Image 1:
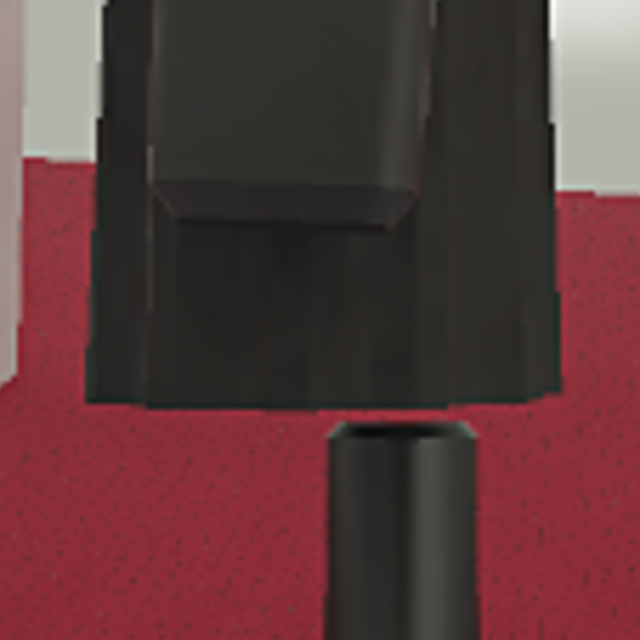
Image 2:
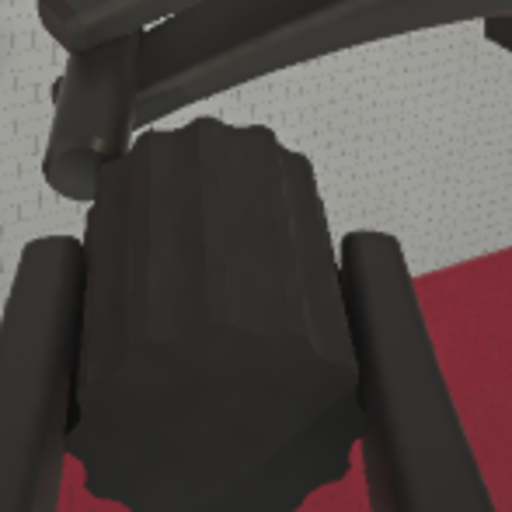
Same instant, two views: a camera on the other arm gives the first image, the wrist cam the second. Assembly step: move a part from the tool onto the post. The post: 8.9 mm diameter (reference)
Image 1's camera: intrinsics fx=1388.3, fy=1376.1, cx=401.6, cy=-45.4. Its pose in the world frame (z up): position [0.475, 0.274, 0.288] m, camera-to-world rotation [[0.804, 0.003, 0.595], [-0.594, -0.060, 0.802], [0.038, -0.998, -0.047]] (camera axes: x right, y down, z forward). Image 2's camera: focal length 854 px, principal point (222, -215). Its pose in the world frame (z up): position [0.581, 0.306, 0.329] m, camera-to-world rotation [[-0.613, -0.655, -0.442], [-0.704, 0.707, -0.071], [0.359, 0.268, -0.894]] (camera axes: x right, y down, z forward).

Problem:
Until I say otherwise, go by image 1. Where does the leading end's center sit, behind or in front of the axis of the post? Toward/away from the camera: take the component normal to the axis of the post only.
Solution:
In front
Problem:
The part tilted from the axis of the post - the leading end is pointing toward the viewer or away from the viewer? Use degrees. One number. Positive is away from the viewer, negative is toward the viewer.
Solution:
3
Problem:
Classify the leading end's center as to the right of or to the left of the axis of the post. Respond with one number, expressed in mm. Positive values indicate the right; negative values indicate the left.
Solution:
-4
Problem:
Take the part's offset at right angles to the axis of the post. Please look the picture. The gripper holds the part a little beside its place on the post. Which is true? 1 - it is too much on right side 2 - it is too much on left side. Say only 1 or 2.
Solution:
2
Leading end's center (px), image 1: (323, 395)
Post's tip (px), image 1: (402, 421)
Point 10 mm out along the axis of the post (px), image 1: (402, 251)
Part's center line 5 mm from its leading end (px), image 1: (324, 295)
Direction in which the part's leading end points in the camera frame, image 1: [0.01, 0.97, -0.25]
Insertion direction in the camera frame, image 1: [0.00, 0.95, -0.30]
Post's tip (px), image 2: (83, 175)
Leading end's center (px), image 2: (205, 209)
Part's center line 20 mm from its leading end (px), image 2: (217, 409)
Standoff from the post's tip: 2 mm
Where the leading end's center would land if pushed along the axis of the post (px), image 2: (205, 197)
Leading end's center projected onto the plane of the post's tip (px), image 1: (322, 427)
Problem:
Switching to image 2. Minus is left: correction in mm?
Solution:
-13 mm
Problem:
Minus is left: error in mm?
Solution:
13 mm
